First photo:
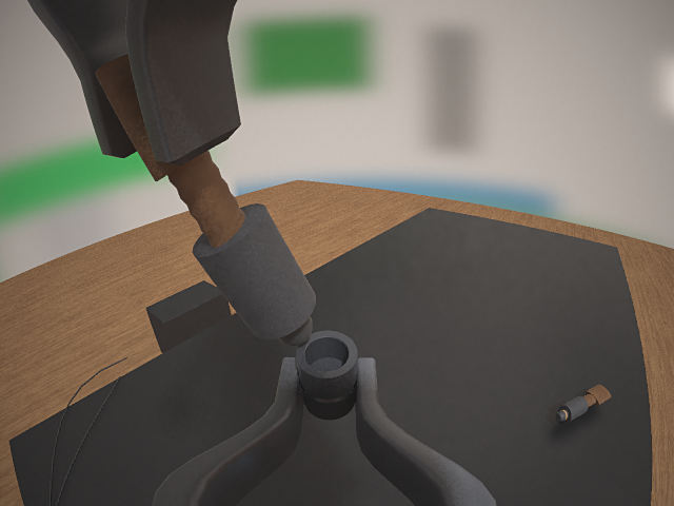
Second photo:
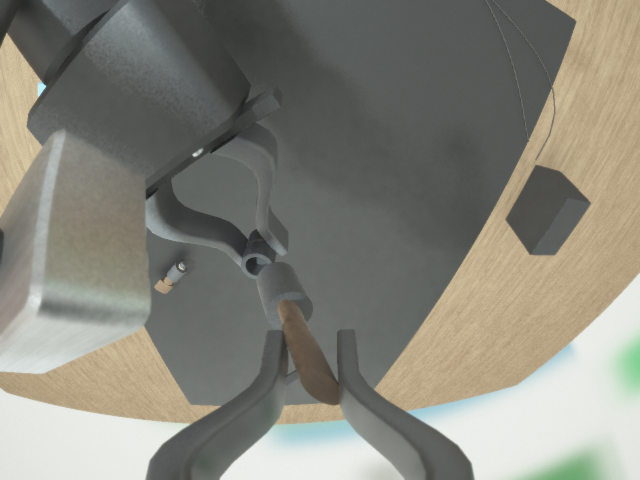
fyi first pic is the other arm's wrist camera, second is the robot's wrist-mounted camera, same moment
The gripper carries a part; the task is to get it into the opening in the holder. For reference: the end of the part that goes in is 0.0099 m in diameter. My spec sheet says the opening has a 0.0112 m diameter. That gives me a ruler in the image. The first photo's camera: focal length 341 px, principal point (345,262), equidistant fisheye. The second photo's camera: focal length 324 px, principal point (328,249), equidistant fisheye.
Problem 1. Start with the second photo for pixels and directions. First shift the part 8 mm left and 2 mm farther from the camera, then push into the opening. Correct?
Not yet. Tilt the part's rear end 15° left and 15° farther from the camera, pivoting on its tip. Then make that move, and slide it straight in.
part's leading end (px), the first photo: (298,333)
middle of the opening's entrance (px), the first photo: (326,353)
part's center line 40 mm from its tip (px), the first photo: (212,204)
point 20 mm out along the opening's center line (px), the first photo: (323,294)
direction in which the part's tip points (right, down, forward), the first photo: [0.36, 0.75, 0.56]
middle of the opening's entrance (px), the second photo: (257,266)
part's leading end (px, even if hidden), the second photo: (273,270)
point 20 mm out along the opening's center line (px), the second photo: (249,296)
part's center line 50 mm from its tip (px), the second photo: (301,339)
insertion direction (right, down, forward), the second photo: [-0.02, -0.58, 0.81]
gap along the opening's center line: 3 mm
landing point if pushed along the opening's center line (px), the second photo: (273,266)
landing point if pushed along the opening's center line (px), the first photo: (299,341)
